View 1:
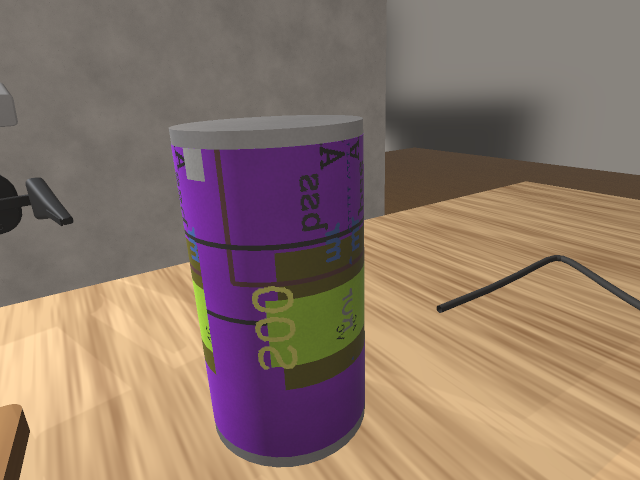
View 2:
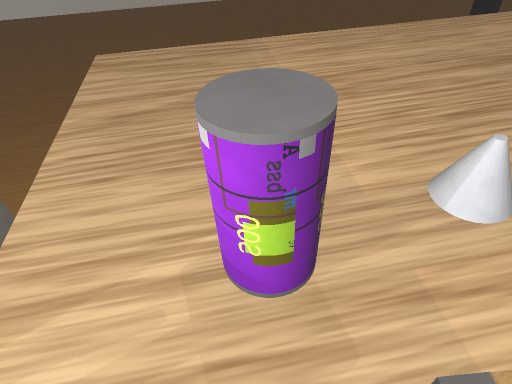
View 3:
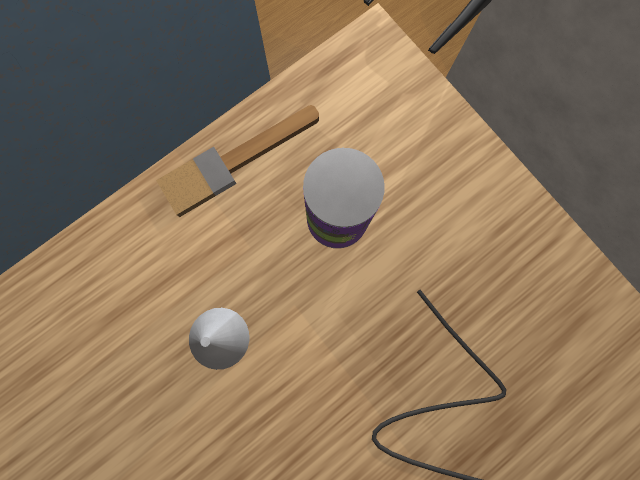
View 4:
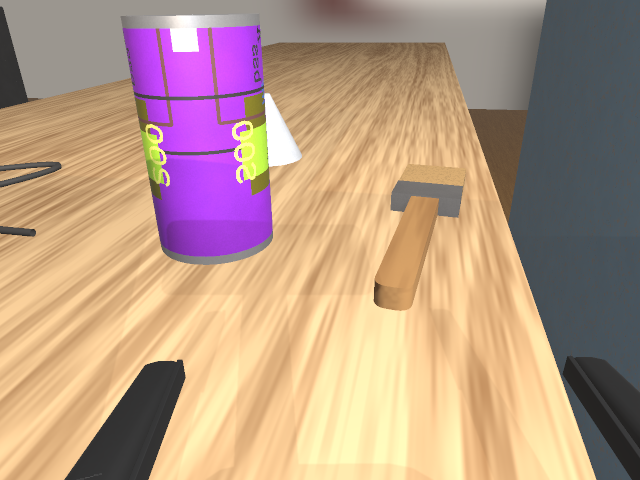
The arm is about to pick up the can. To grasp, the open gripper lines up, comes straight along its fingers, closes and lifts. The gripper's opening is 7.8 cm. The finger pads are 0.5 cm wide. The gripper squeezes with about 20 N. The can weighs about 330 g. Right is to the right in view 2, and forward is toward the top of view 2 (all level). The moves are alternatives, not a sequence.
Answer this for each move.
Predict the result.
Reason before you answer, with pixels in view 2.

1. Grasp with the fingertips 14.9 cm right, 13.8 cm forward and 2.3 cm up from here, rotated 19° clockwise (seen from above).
Open fingertips: (276, 128) and (294, 217)
Their height above the table: 8.1 cm
Way in: clear.
The fingers overlap it by 4.2 cm from their tips.
Width at the pads: 6.5 cm
Once gripped, the pads press on it head-on.
Weight: about 330 g
Center of mass: (267, 192)
The pads can hold that.
Answer: It's held firmly, and lifts cleanly.

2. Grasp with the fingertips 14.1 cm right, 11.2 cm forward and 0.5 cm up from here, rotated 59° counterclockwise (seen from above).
Open fingertips: (198, 218) and (346, 230)
Their height above the table: 6.3 cm
Way in: clear.
The fingers overlap it by 0.7 cm from their tips.
They only catch its edge, so the first finger pushes it aside.
Answer: A finger catches its edge, and pushes it aside.

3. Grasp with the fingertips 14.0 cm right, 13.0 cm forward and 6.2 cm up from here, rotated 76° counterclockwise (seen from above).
Open fingertips: (178, 118) and (350, 99)
Their height above the table: 12.0 cm
Way in: clear.
The fingers overlap it by 2.4 cm from their tips.
Width at the pads: 6.2 cm
Once gripped, the pads press on it about 20° from head-on.
Weight: about 330 g
Center of mass: (267, 192)
The pads can hold that.
Answer: It's held firmly, and lifts cleanly.
